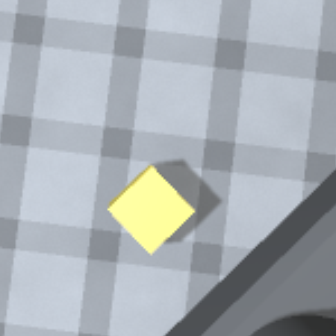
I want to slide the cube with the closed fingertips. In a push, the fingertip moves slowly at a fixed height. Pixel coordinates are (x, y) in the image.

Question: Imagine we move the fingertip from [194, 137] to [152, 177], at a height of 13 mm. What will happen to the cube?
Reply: It slides, and turns counterclockwise by about 20° (seen from above).
